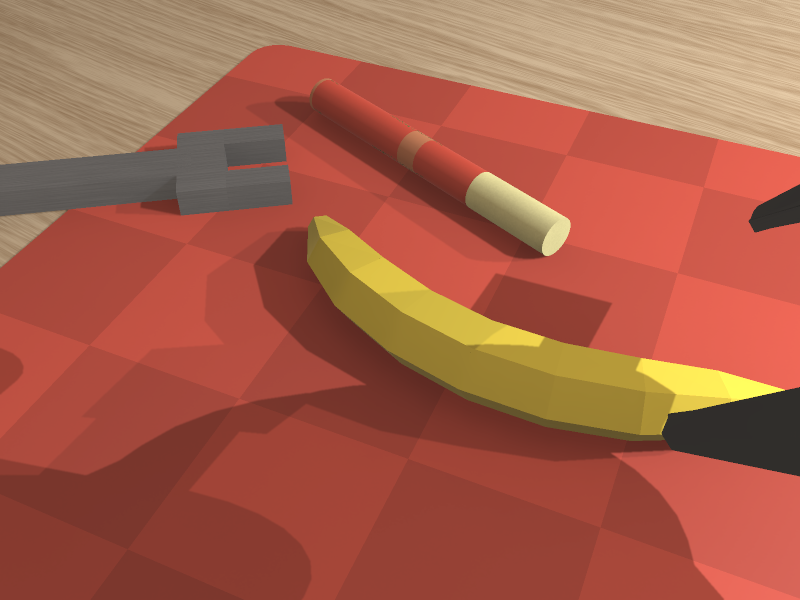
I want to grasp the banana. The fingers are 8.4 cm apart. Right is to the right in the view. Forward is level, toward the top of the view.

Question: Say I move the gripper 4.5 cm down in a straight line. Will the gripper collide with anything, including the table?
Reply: No
